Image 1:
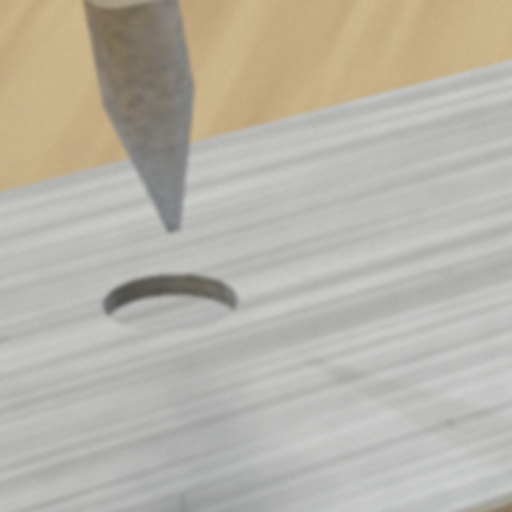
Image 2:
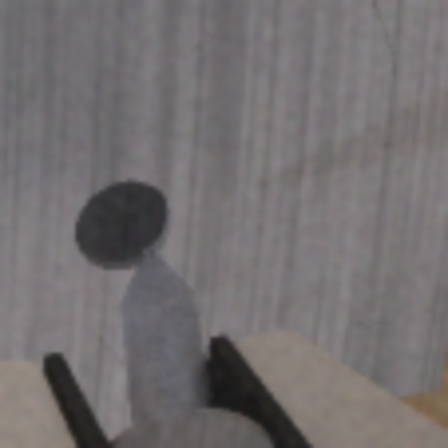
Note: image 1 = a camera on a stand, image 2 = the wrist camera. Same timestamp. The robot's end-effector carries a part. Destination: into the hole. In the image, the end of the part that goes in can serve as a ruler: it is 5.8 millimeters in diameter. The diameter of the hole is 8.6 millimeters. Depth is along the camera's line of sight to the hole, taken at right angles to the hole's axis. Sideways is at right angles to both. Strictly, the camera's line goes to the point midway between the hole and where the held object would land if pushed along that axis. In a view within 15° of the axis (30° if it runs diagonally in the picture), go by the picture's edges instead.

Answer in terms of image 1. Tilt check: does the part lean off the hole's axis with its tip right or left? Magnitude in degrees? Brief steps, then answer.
Tip at (173, 230)
10 mm back along its center line: (145, 78)
If it were straight, that would be at (166, 82)
The difference has a component of 20.7 px left
At about 16.35 px/mm, that's 20.7 / 16.35 = 1.3 mm
Its rear end leans asin(1.3 / 10) = 7° that way, so its tip points right
Answer: 7° right
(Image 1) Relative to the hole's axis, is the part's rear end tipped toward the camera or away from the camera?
away
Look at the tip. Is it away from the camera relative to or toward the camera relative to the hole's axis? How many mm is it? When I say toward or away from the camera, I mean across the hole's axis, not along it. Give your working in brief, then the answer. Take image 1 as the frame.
Image 1: tip at (173, 230), hole at (170, 302)
Image 2: tip at (148, 251), hole at (124, 226)
Let g be the gap along the axis, d the offset away from image 1's camera, and s the offset to the right in image 1
s ≈ 0.4 mm
In image 1 it looks 4.5 mm out along the axis: 0.9 g + 0.43 d = 4.5
In image 2 it looks 2.9 mm out along the axis: 0.49 g - 0.74 d - 0.47 s = 2.9
Solving: g = 5.3 mm, d = -0.7 mm
Answer: 0.7 mm toward
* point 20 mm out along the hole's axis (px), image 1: (155, 6)
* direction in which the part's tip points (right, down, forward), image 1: [0.12, 0.92, 0.38]
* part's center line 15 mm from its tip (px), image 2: (164, 350)
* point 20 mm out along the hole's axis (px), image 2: (184, 337)
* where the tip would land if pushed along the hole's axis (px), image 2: (133, 225)
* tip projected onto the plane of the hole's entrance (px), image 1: (177, 306)
